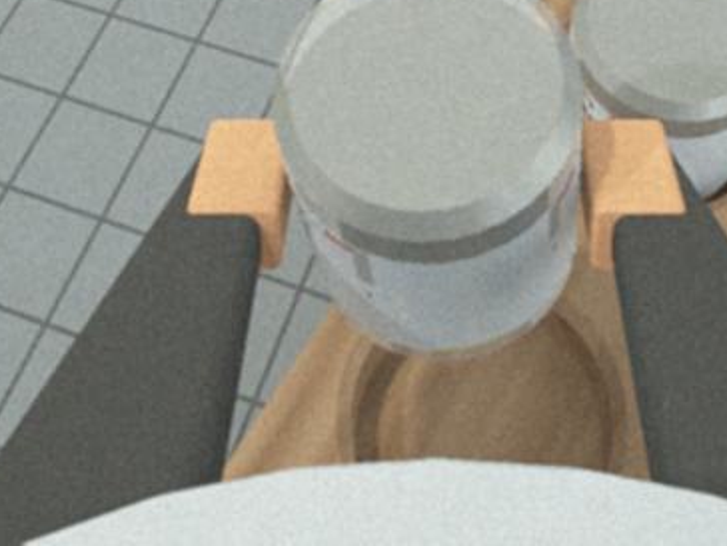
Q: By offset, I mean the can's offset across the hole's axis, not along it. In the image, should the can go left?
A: No
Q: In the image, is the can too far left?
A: Yes
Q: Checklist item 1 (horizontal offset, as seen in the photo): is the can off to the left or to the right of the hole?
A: Left
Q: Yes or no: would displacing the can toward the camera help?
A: Yes
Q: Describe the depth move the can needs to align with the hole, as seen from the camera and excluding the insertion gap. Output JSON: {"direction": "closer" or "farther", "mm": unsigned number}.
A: {"direction": "closer", "mm": 7.5}
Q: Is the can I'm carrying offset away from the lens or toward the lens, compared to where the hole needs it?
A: It's offset away from the lens.
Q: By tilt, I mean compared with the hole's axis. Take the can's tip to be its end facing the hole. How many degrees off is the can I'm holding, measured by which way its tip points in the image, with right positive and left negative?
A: 3.5°
